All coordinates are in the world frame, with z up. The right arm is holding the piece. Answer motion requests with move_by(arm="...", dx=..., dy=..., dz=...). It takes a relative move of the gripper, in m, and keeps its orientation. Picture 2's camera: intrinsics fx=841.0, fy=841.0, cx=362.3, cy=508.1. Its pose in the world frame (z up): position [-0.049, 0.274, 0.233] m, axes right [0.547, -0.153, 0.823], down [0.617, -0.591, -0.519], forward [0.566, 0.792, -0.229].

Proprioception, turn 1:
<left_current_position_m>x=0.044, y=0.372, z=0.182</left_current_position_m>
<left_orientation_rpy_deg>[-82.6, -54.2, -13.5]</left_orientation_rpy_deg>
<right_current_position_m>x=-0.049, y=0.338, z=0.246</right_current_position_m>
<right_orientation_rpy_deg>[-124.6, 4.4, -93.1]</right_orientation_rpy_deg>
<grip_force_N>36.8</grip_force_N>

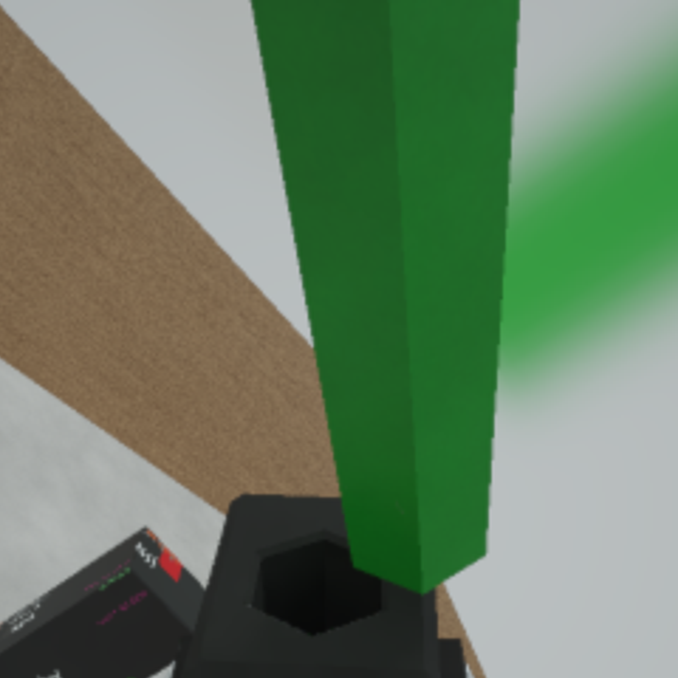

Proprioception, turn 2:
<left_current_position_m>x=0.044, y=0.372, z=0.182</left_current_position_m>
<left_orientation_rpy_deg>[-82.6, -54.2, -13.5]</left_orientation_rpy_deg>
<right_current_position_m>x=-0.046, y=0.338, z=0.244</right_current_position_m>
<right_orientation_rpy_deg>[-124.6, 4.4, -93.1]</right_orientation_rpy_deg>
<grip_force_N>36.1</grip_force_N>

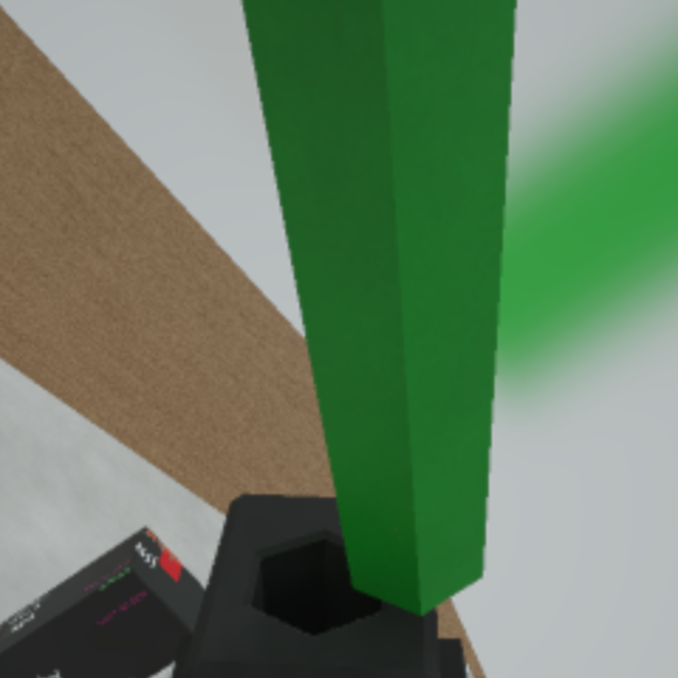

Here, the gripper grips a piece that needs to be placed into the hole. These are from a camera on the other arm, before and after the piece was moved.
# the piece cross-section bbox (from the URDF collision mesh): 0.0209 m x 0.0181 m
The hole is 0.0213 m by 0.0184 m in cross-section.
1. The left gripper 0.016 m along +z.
move_by(arm="left", dx=0.000, dy=0.000, dz=0.016)

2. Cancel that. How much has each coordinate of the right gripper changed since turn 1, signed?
x=0.003, y=0.000, z=-0.002
